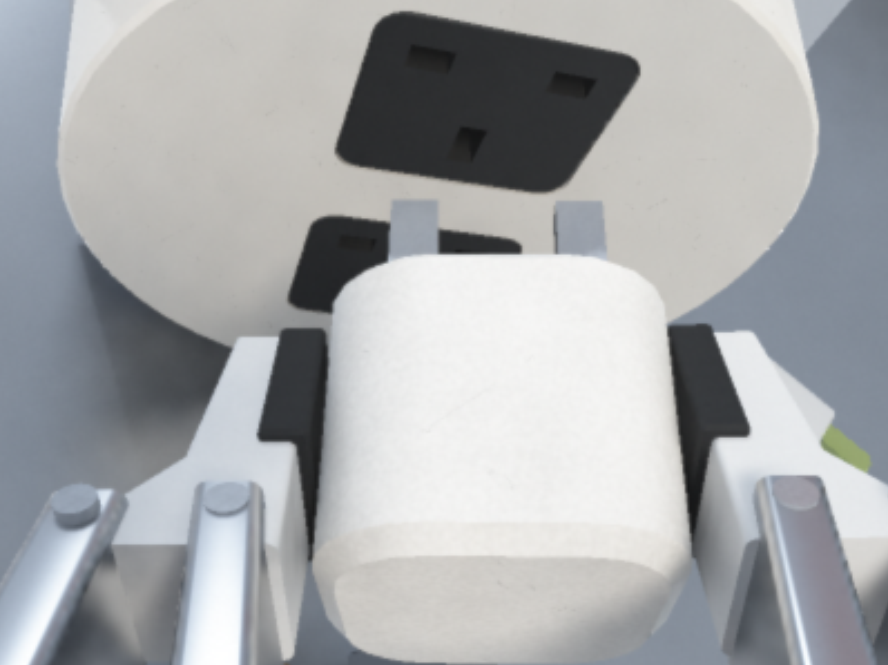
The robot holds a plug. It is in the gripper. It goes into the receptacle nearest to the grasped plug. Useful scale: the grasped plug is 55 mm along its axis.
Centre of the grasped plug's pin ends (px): (494, 253)
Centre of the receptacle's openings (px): (481, 115)
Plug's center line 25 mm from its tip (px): (496, 401)
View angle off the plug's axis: 50°
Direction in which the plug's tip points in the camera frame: [0.01, -0.87, 0.49]
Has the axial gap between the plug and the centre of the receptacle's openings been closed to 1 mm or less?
No
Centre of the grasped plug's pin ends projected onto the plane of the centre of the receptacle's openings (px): (483, 108)
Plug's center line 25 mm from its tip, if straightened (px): (506, 411)
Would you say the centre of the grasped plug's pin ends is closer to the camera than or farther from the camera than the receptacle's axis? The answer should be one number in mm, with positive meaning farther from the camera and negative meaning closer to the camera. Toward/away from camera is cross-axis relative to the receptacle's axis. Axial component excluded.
-1
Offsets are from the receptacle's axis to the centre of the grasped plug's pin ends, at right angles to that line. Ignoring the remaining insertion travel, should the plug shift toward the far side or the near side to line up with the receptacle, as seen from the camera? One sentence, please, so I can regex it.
It should shift toward the far side.
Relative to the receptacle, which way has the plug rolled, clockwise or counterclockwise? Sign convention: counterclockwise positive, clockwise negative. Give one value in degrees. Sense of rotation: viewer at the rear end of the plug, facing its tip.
17
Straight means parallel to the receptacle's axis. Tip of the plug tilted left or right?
Right
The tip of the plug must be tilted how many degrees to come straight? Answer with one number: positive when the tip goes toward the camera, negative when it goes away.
+7°
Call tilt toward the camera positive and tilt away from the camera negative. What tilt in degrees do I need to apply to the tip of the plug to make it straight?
+7°
